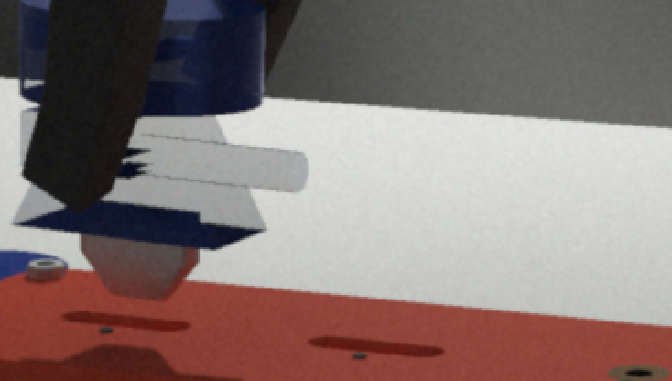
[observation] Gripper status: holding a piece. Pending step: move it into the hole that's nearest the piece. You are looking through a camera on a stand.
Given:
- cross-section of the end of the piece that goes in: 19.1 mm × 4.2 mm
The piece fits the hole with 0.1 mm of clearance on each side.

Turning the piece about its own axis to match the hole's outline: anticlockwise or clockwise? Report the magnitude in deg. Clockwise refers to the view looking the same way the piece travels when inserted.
1.4° anticlockwise

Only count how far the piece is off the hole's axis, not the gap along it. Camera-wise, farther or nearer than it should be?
Nearer

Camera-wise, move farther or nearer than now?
Farther

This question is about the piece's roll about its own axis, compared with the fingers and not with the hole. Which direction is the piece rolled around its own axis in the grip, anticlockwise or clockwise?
anticlockwise

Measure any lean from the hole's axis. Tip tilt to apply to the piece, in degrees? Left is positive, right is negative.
-2.5°

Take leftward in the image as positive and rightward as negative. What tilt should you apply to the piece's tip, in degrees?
-2.5°

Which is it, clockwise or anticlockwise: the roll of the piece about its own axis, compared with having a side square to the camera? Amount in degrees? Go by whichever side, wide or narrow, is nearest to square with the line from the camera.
27.5° clockwise
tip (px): (138, 297)
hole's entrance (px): (124, 321)
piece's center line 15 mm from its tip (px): (140, 196)
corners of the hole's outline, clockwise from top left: (60, 319), (74, 312), (189, 323), (176, 330)
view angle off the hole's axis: 75.0°
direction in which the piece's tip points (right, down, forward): [-0.05, 0.97, 0.25]
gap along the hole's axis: 5 mm
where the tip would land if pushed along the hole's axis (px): (140, 330)
